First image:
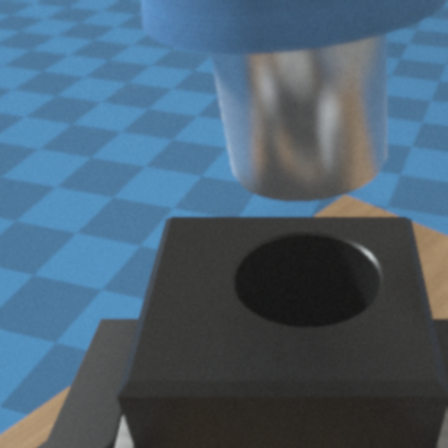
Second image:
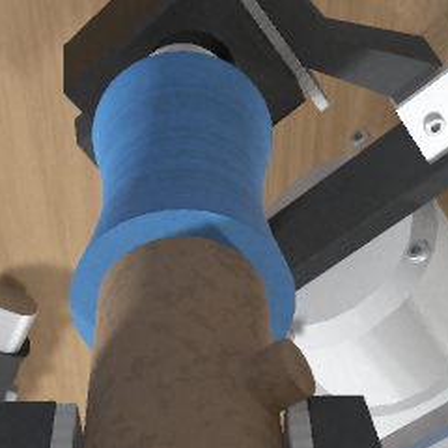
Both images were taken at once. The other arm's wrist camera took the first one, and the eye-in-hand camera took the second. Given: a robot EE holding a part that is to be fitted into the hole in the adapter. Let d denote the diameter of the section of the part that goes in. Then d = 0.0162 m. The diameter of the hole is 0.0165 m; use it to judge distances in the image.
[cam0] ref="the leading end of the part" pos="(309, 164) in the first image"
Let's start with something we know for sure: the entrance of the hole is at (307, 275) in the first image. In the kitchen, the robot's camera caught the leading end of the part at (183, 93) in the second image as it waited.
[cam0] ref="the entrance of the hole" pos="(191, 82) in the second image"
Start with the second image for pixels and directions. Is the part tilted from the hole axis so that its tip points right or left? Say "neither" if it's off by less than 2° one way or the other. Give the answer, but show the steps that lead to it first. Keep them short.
Tip at (183, 93)
50 mm back along its center line: (183, 292)
If it were straight, that would be at (224, 282)
The difference has a component of 42.5 px left
At about 8.3 px/mm, that's 42.5 / 8.3 = 5.1 mm
Its tail end leans asin(5.1 / 50) = 6° that way, so its tip points right
=> Right
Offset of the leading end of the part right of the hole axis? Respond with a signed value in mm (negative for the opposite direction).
-1.7
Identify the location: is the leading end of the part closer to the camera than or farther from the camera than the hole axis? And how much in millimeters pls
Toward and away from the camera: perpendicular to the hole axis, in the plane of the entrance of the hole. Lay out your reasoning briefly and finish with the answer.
The second image: tip at (183, 93), hole at (191, 82)
The first image: tip at (309, 164), hole at (307, 275)
Let g be the gap along the axis, d the offset away from the second image's camera, and s the offset to the right in the second image
s ≈ -1.7 mm
In the second image it looks 1.2 mm out along the axis: 0.42 g + 0.91 d + 0.01 s = 1.2
In the first image it looks 11.6 mm out along the axis: 0.78 g - 0.56 d - 0.27 s = 11.6
Solving: g = 11.4 mm, d = -3.9 mm
=> Closer, 3.9 mm
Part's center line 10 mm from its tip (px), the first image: (300, 65)
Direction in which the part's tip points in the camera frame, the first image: [0.09, 0.73, 0.68]
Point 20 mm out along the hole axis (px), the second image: (204, 138)
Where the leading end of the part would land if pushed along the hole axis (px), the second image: (176, 62)
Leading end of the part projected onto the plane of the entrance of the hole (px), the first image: (308, 252)
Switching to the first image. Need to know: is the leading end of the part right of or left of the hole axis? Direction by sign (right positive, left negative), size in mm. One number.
0.1
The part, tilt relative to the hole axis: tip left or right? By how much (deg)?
Right, 5°
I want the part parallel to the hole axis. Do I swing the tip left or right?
Left
